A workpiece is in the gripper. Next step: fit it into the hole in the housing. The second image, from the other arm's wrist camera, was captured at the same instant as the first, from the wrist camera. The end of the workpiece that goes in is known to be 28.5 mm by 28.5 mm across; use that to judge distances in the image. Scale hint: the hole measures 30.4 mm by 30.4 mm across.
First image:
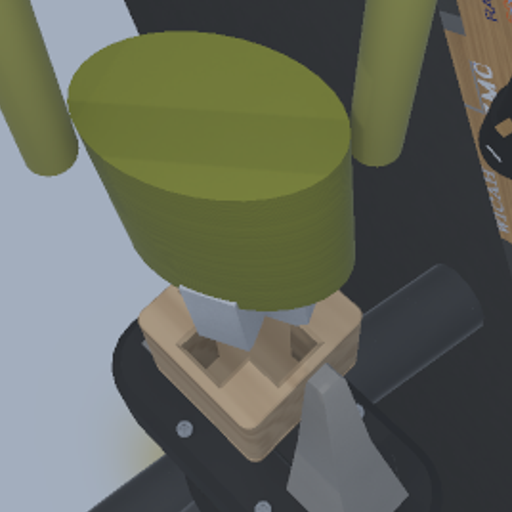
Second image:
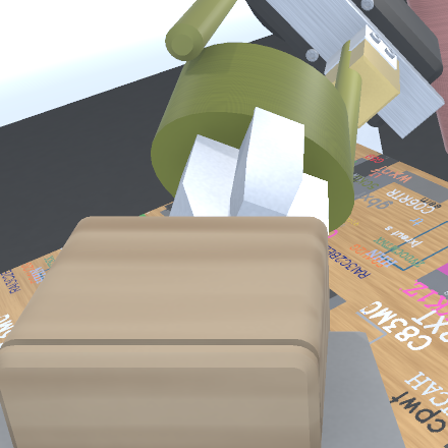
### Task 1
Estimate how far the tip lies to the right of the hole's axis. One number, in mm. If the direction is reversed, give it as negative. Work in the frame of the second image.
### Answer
2.6

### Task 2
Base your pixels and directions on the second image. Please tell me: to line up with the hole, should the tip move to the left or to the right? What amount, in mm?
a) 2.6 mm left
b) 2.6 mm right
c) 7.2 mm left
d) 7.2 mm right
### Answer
a

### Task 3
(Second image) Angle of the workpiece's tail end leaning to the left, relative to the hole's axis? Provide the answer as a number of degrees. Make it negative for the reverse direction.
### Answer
3

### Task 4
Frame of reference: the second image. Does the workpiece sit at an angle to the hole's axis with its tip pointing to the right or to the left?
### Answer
right

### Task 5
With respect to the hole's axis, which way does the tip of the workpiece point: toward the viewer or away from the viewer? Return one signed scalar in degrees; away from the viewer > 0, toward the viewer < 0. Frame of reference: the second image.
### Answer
1

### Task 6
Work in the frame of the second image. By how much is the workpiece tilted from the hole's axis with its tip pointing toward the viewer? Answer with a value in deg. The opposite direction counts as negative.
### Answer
-1

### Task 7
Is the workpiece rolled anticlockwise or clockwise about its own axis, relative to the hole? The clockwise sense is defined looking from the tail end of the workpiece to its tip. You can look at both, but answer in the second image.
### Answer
anticlockwise

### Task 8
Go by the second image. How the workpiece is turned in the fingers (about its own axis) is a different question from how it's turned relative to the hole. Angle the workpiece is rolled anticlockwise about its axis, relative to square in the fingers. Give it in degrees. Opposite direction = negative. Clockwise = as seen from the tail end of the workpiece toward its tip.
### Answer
-23
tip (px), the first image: [254, 293]
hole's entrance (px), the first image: [249, 316]
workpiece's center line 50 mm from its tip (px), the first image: [222, 174]
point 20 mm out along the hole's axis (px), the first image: [244, 281]
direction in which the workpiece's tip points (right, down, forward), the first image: [0.09, 0.50, 0.86]
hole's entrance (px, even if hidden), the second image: [212, 316]
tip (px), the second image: [244, 254]
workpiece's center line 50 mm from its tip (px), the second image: [261, 133]
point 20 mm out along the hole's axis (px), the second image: [230, 249]
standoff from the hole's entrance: 18.3 mm
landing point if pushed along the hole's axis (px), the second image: [229, 316]
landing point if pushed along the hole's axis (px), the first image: [258, 324]
